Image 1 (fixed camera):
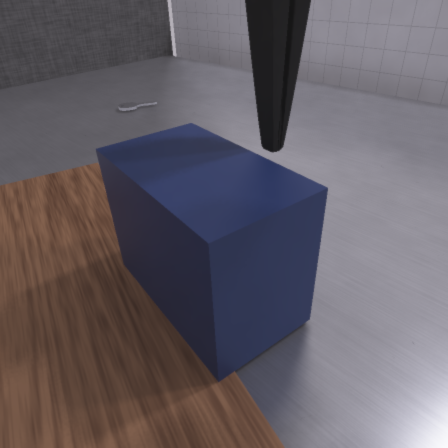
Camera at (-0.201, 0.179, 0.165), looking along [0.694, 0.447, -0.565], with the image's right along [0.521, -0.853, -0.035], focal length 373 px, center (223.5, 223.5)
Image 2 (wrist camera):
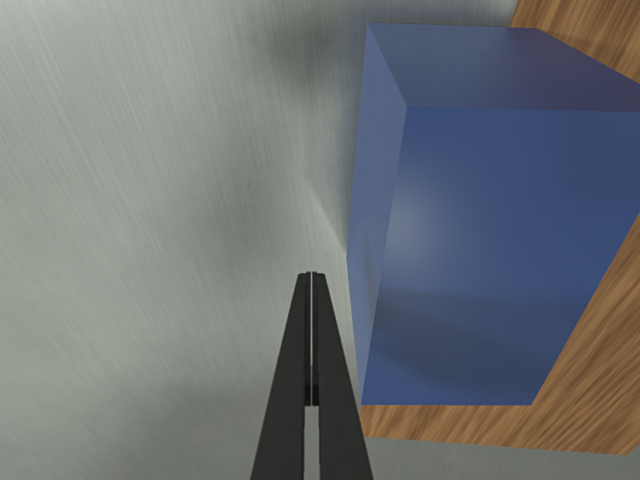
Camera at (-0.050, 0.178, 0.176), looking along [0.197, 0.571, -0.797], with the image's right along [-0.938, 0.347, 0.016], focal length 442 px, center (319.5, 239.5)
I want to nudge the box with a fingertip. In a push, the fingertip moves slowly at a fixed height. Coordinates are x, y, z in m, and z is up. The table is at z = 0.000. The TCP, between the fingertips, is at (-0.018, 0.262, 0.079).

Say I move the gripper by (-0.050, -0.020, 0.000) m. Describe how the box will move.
It slides, and turns clockwise by about 20° (seen from above).

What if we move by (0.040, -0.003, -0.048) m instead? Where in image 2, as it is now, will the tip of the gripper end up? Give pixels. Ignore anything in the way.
(215, 223)

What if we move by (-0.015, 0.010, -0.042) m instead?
(356, 215)

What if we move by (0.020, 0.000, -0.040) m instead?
(263, 224)

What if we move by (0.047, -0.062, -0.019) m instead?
(69, 125)

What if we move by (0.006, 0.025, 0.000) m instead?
(322, 338)

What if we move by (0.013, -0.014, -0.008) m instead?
(255, 244)

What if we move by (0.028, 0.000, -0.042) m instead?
(243, 227)

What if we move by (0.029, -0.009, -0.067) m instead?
(239, 178)
